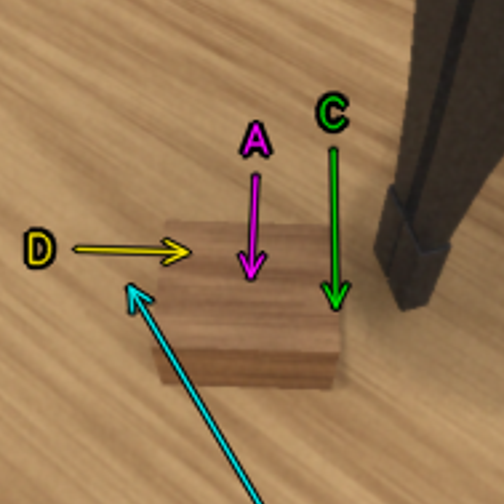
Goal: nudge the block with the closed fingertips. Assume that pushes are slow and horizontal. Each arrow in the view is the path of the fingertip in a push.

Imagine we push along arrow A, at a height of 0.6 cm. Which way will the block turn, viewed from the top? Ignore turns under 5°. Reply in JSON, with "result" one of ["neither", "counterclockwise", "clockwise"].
{"result": "neither"}
